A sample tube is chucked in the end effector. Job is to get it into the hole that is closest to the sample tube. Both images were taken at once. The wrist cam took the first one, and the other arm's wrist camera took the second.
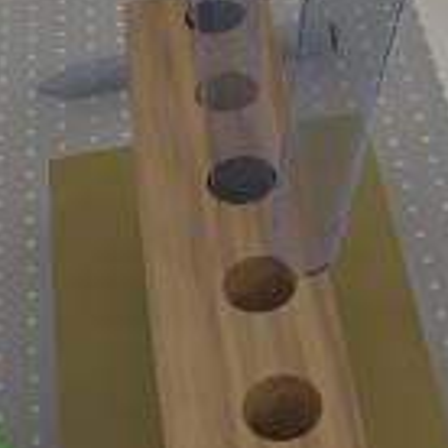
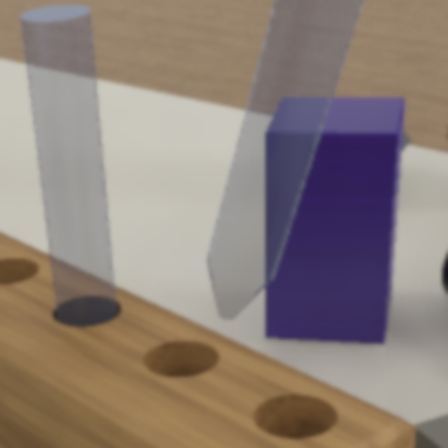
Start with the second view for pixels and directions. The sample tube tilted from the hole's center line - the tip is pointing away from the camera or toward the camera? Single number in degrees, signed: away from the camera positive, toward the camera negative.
11

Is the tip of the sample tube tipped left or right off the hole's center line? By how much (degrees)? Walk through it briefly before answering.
Tip at (226, 315)
50 mm back along its center line: (310, 29)
If it were straight, that would be at (218, 1)
The difference has a component of 88.2 px right
At about 7.18 px/mm, that's 88.2 / 7.18 = 12.3 mm
Its tail end leans asin(12.3 / 50) = 14° that way, so its tip points left
Answer: Left, 14°
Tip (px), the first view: (297, 271)
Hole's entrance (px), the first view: (259, 284)
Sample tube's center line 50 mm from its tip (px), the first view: (328, 117)
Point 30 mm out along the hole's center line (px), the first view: (249, 161)
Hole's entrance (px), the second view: (181, 358)
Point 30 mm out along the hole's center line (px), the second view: (172, 192)
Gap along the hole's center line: 7.8 mm
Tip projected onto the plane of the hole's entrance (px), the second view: (227, 355)
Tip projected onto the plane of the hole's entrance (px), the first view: (299, 300)
